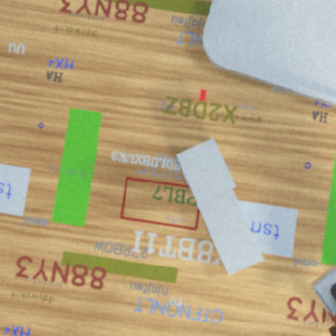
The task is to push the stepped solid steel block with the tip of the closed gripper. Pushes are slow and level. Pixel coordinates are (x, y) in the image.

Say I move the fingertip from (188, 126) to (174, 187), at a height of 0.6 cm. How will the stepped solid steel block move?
It slides, and turns counterclockwise by about 25° (seen from above).
